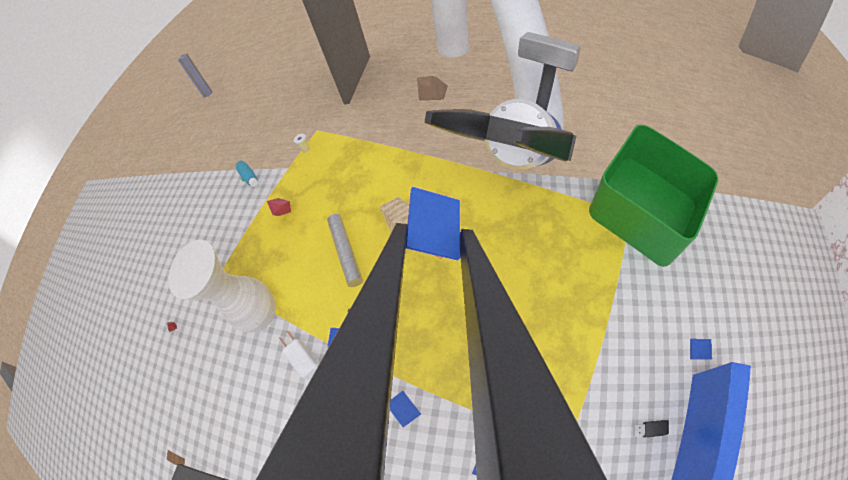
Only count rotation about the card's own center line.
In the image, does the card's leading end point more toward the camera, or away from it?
away

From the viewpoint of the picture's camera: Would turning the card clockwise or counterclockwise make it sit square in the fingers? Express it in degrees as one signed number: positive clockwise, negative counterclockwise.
-17
